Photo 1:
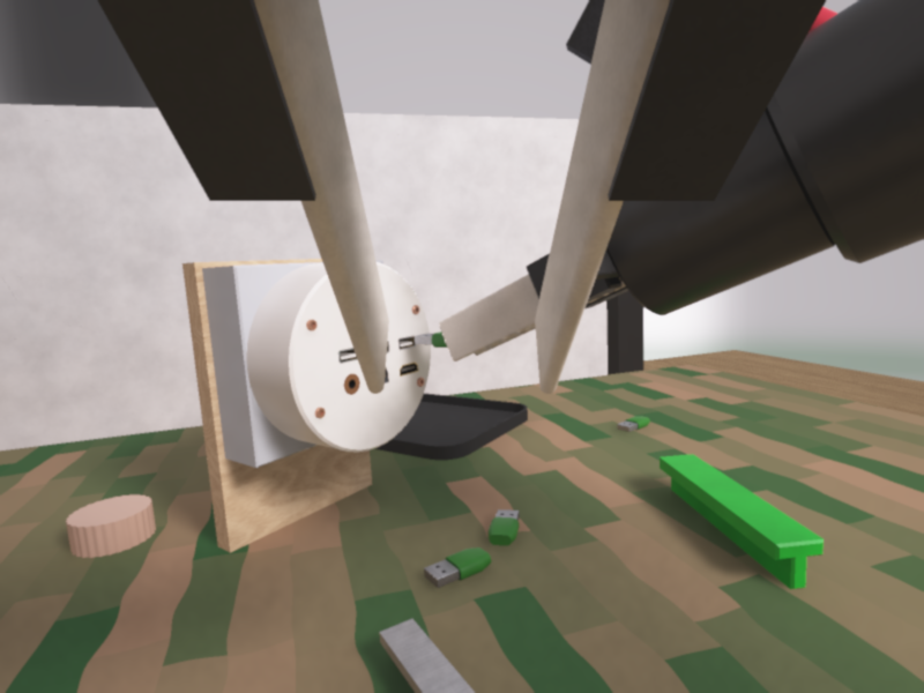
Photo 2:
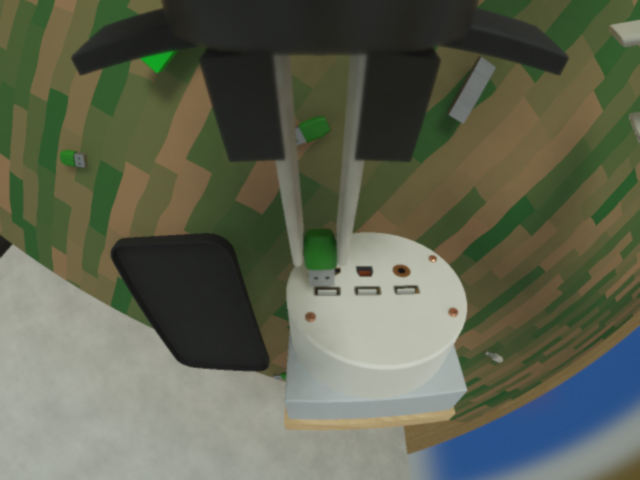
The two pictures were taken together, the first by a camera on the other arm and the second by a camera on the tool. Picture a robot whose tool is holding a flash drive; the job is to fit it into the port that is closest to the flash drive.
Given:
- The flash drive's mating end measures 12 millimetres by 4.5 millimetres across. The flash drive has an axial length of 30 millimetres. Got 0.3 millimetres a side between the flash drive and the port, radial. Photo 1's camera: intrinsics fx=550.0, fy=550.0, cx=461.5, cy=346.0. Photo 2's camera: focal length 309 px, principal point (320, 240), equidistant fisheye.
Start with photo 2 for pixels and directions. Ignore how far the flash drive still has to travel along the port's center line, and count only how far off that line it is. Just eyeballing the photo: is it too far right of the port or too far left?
It's too far left.
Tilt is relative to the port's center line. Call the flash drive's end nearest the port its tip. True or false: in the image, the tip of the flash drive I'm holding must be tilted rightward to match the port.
False
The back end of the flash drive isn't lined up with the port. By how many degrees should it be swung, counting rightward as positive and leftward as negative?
+3°
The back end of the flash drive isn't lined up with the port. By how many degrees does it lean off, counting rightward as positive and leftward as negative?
-3°
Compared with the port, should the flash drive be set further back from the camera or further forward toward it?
Further back
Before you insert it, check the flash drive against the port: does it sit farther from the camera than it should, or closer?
Closer
